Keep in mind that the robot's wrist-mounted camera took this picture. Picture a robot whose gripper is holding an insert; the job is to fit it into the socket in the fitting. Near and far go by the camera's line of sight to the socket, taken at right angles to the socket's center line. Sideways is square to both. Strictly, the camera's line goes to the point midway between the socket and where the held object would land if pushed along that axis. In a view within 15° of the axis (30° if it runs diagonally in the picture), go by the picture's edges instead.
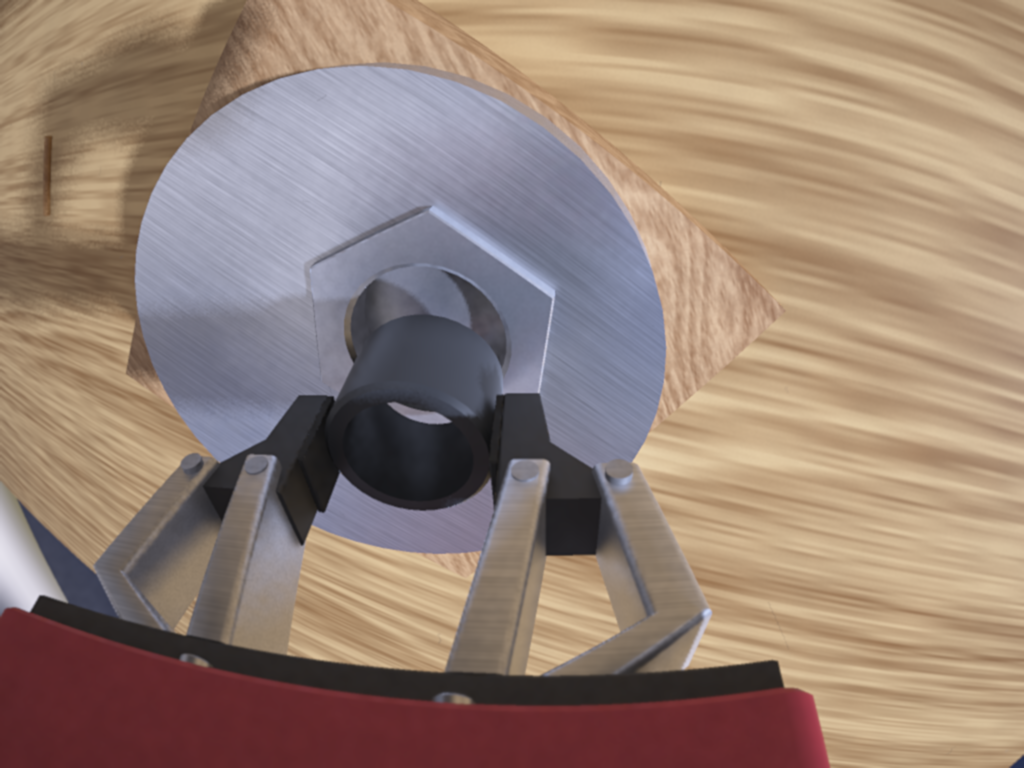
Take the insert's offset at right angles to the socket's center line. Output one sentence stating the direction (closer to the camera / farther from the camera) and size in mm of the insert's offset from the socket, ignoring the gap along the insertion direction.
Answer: The insert is 3.1 mm farther from the camera.

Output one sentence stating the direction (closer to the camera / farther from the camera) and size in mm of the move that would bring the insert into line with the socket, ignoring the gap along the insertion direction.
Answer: Move it 3.1 mm closer to the camera.

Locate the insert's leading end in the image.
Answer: (428, 379)

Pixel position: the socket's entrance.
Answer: (425, 343)

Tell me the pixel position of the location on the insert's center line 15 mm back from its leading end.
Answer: (416, 421)

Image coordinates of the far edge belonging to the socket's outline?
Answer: (401, 400)

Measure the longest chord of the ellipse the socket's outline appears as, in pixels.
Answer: 161

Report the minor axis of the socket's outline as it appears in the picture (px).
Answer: 134

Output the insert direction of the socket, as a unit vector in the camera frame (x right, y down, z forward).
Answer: [0.11, -0.57, 0.81]

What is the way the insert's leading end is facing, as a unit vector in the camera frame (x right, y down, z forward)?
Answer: [0.05, -0.58, 0.81]

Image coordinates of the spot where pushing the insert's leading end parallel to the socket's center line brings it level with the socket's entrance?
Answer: (436, 360)

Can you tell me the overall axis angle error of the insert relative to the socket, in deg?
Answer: 3
